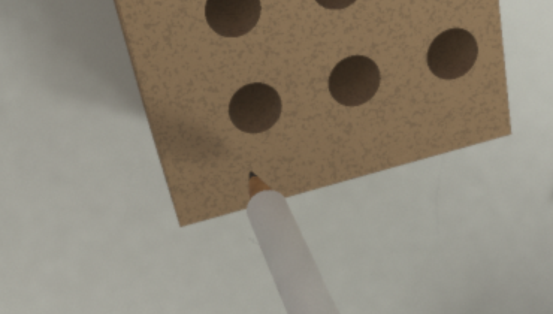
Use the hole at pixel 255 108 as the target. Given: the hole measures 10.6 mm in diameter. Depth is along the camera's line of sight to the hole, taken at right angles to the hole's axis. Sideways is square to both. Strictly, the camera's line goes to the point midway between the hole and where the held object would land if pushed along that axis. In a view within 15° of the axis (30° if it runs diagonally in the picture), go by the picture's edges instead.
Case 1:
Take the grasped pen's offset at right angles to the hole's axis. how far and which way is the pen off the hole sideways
6 mm left
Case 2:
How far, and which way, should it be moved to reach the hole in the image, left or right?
6 mm right
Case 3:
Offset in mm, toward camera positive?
-9 mm
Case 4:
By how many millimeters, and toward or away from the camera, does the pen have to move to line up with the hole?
9 mm toward the camera.
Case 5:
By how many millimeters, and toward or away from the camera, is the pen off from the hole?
9 mm away from the camera.
